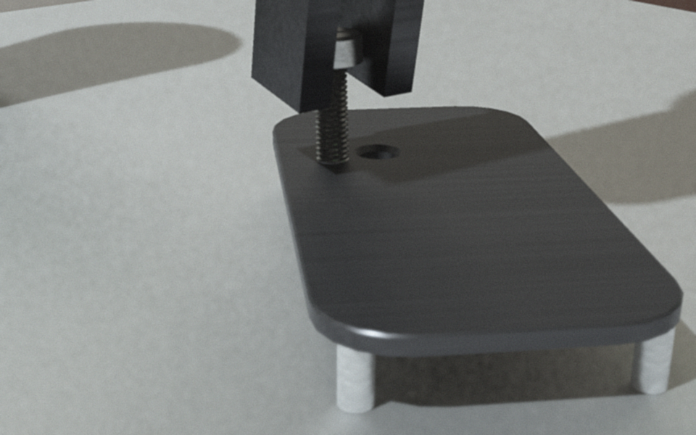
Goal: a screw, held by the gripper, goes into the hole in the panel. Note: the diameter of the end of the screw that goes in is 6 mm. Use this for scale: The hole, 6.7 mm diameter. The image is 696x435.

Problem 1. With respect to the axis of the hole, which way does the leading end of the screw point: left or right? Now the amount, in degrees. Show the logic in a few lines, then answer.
Leading end at (333, 160)
10 mm back along its center line: (331, 105)
If it were straight, that would be at (332, 106)
The difference has a component of 1.4 px left
At about 5.66 px/mm, that's 1.4 / 5.66 = 0.2 mm
Its back end leans asin(0.2 / 10) = 1° that way, so its leading end points right
=> 1° right
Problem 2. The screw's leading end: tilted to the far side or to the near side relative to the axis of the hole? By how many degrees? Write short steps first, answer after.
Leading end at (333, 160)
10 mm back along its center line: (331, 105)
If it were straight, that would be at (332, 106)
The difference has a component of 0.6 px to the far side
At about 1.6 px/mm, that's 0.6 / 1.6 = 0.4 mm
Its back end leans asin(0.4 / 10) = 2° that way, so its leading end points to the near side
=> 2° to the near side
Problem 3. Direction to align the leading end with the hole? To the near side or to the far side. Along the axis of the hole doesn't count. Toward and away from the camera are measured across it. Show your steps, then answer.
Leading end at (333, 160), hole at (377, 151)
Gap along the axis ≈ 0.3 mm
Pushed straight in, it lands at (333, 161)
Its miss has a component of 10.1 px to the near side
Scale that way ≈ 1.77 px/mm
Offset = 10.1 / 1.77 = 5.7 mm
=> far side
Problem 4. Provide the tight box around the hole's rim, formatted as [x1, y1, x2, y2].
[359, 146, 395, 157]
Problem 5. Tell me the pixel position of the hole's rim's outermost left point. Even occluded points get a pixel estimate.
(359, 151)
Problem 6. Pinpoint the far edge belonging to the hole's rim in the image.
(377, 146)
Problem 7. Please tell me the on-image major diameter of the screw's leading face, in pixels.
32
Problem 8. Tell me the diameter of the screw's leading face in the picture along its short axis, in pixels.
9
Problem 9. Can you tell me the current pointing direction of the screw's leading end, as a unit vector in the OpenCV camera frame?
[0.02, 0.94, 0.34]
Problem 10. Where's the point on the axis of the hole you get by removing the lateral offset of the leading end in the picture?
(377, 150)
